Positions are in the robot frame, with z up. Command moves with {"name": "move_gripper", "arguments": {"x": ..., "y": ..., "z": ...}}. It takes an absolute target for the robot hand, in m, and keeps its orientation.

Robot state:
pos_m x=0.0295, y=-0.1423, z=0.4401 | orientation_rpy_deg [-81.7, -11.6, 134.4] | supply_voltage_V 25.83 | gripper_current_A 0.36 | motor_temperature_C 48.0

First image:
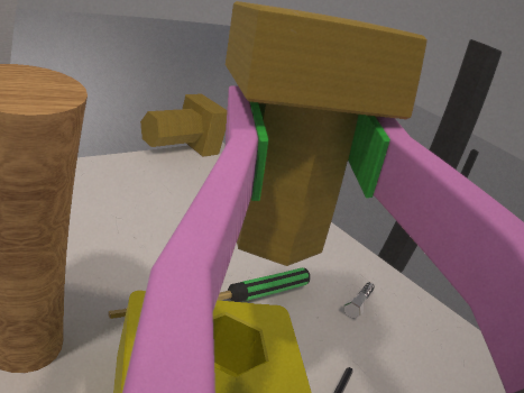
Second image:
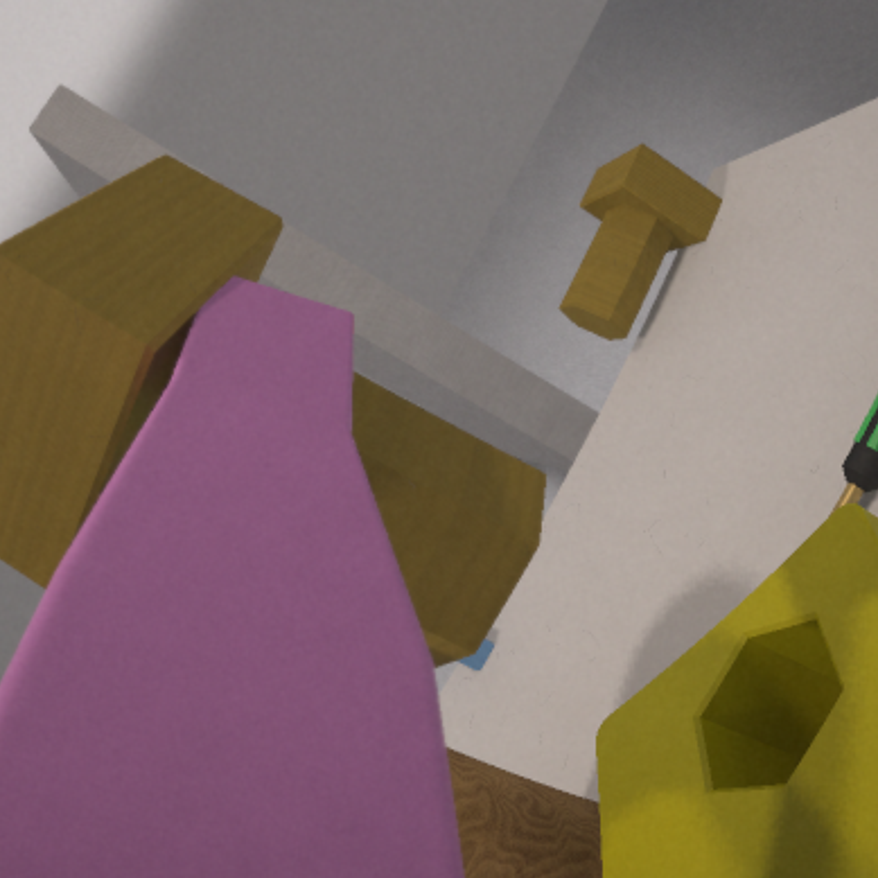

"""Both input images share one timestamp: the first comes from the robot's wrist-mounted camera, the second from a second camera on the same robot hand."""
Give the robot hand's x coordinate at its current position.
0.0295

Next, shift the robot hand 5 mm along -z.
{"name": "move_gripper", "arguments": {"x": 0.0295, "y": -0.1423, "z": 0.4351}}
